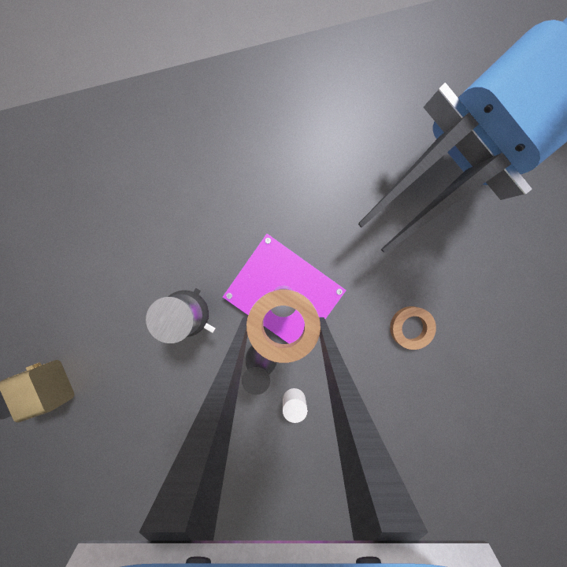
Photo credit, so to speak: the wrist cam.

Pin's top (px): (283, 302)
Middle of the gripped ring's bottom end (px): (283, 324)
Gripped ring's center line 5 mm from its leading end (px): (283, 326)
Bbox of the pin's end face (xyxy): [268, 288, 297, 317]
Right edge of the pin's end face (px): (297, 302)
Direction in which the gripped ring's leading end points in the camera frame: [0.04, -0.07, 1.00]
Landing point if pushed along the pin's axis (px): (283, 311)
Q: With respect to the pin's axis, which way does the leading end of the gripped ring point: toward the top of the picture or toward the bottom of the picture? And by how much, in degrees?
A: Unclear from this view: probably between 11° up and 19° down. I'd look again from closer, or from another side.
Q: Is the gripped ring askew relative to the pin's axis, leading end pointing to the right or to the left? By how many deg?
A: Unclear from this view: somewhere between 12° left and 18° right. A closer look or another angle would help.
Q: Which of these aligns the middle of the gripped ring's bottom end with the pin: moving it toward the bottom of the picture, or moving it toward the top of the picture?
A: Up
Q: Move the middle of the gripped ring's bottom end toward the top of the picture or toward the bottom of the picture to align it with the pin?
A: Up
